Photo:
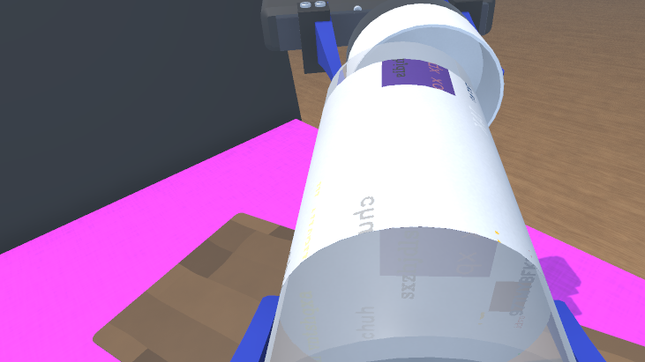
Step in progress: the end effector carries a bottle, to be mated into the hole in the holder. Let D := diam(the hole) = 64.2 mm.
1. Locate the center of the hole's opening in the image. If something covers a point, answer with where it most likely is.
(426, 99)

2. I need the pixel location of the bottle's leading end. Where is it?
(400, 108)

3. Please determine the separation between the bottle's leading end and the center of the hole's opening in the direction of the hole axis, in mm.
4.8 mm

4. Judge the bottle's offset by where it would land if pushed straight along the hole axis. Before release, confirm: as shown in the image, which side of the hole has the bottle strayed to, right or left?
Left

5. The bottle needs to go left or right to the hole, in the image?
Right

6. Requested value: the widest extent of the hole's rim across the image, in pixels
152 px

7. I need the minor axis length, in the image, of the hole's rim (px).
128 px

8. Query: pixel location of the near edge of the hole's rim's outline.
(407, 31)

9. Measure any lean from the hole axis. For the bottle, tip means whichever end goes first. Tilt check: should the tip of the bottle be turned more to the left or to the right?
left

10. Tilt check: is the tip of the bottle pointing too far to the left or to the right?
right

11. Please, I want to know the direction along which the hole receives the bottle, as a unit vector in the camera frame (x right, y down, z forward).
[-0.07, -0.51, 0.86]

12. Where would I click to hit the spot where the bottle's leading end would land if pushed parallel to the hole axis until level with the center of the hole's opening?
(398, 102)

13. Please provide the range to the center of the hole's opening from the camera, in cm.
17.5 cm

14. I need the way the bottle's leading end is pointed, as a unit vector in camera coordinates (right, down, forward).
[0.02, -0.54, 0.84]
